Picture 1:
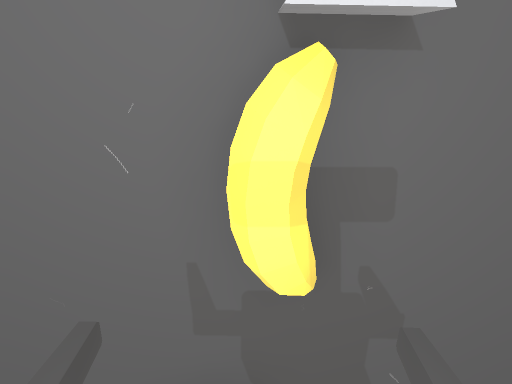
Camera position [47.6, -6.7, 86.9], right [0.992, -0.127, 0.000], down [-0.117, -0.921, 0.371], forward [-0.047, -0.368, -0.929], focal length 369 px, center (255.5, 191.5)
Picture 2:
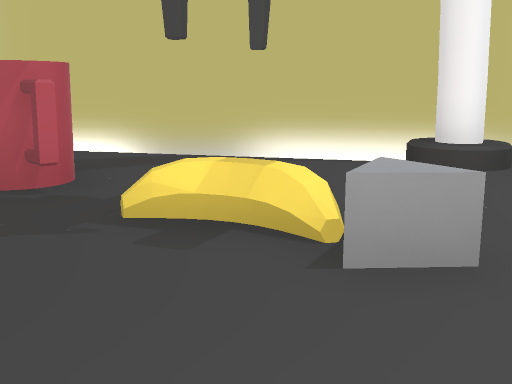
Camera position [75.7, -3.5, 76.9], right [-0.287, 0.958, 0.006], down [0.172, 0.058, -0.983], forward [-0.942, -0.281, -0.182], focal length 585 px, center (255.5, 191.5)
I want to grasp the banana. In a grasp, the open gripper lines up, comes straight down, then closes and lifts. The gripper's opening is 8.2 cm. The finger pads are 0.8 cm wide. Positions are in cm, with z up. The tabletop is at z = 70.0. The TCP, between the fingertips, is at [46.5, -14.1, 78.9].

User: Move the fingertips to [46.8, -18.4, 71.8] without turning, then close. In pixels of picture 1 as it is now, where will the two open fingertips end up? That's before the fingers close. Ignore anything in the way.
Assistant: [187, 295] and [351, 299]

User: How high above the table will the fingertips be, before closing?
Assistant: 1.8 cm

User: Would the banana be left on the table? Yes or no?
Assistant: Yes
